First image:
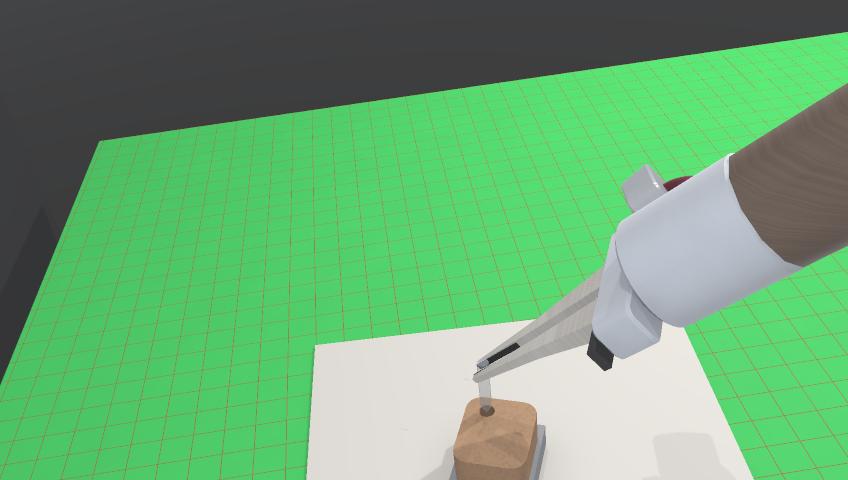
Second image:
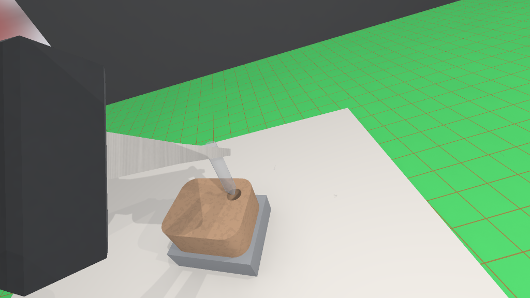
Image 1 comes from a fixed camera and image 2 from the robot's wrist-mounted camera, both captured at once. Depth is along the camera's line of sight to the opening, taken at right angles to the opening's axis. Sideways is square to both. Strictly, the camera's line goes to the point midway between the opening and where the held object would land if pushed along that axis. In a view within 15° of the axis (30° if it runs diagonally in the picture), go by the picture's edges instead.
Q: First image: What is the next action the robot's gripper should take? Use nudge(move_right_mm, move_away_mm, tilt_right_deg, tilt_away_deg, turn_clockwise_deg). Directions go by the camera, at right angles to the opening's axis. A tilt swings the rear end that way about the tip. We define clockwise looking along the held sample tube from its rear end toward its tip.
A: nudge(0.1, 0.3, 0, 0, 0)

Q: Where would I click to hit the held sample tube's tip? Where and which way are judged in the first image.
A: [486, 410]

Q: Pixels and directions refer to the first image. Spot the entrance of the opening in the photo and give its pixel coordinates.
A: [486, 410]

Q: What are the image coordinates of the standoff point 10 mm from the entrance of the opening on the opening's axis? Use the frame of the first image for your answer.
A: [485, 400]

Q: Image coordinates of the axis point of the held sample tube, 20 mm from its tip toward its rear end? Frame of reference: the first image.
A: [484, 391]

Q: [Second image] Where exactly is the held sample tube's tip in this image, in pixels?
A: [233, 194]

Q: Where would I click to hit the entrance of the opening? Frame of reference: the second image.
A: [233, 194]

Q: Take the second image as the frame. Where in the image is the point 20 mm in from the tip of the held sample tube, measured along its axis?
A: [224, 175]

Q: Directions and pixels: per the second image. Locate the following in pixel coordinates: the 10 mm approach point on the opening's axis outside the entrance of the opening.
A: [229, 185]

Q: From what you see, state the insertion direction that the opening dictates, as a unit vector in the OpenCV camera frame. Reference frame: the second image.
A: [0.22, 0.74, 0.64]

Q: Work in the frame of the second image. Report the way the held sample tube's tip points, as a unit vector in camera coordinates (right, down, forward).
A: [0.22, 0.74, 0.64]

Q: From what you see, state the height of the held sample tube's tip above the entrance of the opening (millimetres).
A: 0.1

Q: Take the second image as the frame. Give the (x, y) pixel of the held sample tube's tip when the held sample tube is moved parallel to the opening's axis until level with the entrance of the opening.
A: [233, 194]

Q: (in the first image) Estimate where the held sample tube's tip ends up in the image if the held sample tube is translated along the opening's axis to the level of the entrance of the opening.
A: [486, 411]
